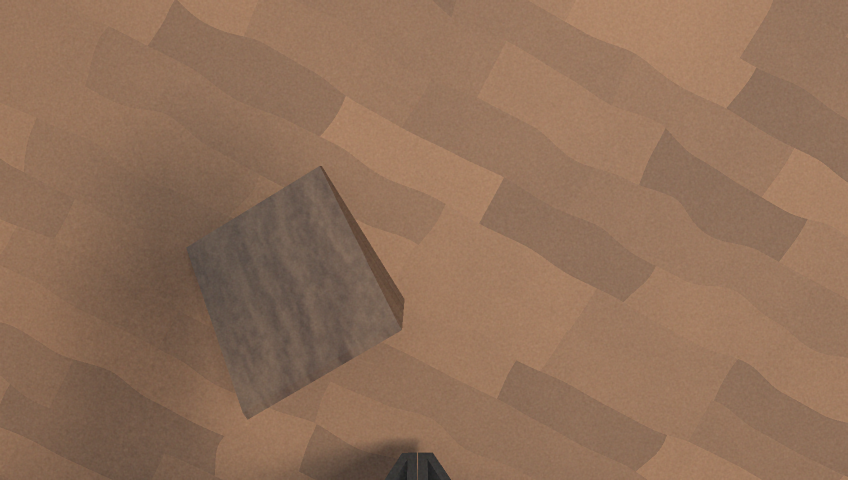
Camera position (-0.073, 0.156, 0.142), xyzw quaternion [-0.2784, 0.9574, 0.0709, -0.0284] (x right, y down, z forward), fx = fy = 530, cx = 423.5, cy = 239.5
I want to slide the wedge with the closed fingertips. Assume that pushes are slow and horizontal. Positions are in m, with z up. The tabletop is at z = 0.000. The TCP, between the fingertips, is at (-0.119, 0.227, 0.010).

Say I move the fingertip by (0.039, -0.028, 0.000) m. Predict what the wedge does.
It slides, and turns counterclockwise by about 10° (seen from above).
